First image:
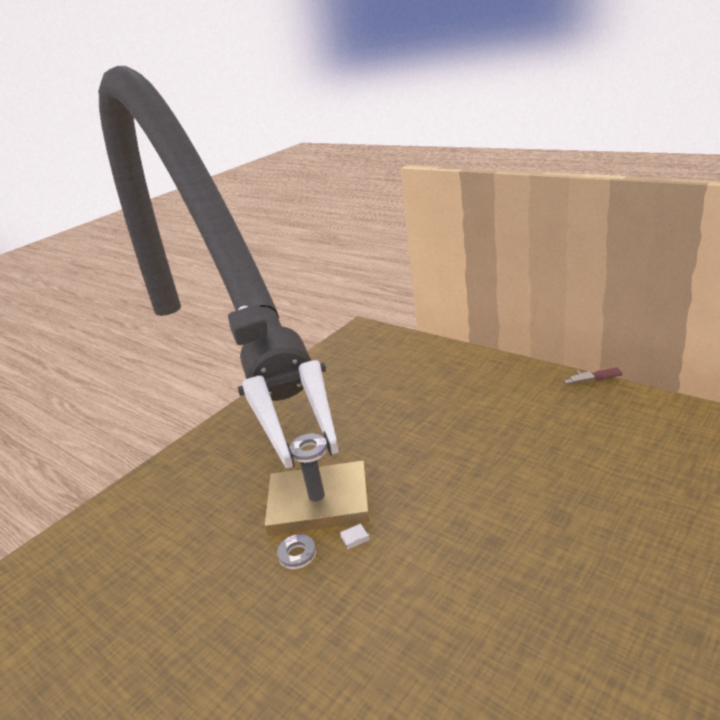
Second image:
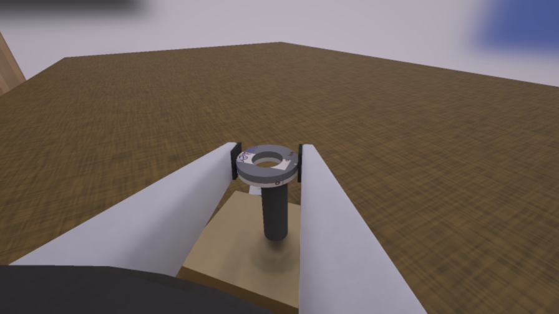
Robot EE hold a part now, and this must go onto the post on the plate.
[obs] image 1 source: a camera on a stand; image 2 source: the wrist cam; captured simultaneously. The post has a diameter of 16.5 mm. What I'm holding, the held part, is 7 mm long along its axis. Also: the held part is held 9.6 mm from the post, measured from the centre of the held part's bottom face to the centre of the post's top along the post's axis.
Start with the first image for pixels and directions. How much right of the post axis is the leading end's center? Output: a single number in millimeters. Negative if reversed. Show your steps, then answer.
Leading end at [309, 450], post at [308, 461]
Gap along the axis ≈ 9.6 mm
Pushed straight on, it lands at [311, 458]
Its miss has a component of 2.9 px right
Scale that way ≈ 1.05 px/mm
Offset = 2.9 / 1.05 = 2.8 mm
Answer: 2.8

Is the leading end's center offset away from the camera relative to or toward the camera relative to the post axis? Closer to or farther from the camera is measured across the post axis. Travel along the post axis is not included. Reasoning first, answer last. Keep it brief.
The first image: leading end at [309, 450], post at [308, 461]
The second image: leading end at [267, 169], post at [274, 180]
Let g be the gap along the axis, d the offset away from the first image's camera, and s the offset to the right in the first image
s ≈ 2.7 mm
In the first image it looks 9.5 mm out along the axis: 0.79 g + 0.62 d = 9.5
In the second image it looks 6.4 mm out along the axis: 0.81 g - 0.57 d + 0.14 s = 6.4
Solving: g = 9.6 mm, d = 3.1 mm
Answer: Away
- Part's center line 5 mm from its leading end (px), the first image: [308, 446]
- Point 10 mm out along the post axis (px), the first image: [306, 453]
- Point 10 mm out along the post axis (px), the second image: [273, 166]
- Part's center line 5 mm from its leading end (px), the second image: [267, 161]
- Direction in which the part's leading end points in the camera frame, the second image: [0.02, 0.86, 0.51]
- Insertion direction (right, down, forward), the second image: [0.02, 0.86, 0.51]
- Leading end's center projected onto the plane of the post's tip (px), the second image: [268, 182]

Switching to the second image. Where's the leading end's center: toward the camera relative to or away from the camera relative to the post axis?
Toward
